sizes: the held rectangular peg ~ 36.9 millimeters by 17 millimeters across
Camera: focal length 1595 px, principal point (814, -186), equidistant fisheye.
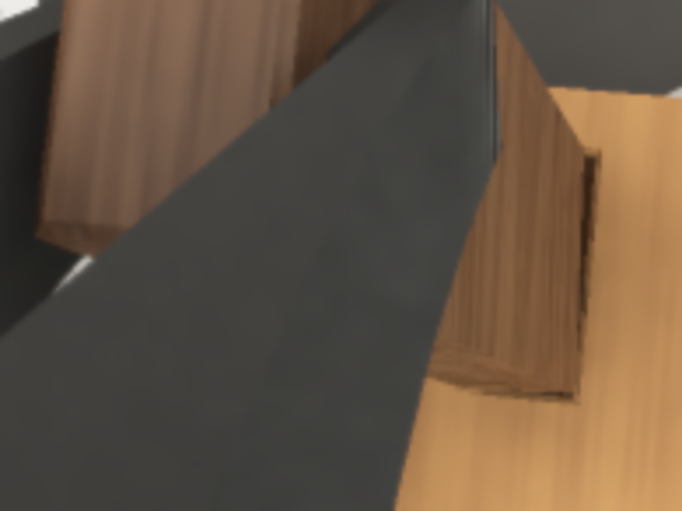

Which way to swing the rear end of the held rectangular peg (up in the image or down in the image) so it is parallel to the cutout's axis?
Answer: down
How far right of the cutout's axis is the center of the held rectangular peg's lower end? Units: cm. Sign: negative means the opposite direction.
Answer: 0.0
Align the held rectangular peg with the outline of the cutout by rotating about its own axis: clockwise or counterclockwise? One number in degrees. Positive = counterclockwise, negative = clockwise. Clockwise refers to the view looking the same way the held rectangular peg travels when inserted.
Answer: -4
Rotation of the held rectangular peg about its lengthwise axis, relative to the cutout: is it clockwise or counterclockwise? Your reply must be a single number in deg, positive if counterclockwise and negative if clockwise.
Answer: 4
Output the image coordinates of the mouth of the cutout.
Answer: (527, 270)
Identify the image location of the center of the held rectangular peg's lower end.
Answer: (524, 268)
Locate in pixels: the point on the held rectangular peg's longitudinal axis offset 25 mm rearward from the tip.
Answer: (493, 243)
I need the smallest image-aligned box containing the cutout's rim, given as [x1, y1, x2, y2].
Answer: [459, 144, 595, 398]
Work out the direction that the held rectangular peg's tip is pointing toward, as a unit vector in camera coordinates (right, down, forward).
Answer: [-0.01, 0.41, 0.91]
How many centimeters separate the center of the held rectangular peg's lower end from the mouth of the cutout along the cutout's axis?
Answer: Can't tell exactly from nearly end-on: probably 0 to 1.6 cm. A look from the side would settle it.
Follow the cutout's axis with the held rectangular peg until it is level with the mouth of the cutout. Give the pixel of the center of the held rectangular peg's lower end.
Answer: (527, 270)
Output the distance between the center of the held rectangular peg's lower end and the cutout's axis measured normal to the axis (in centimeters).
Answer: 0.0
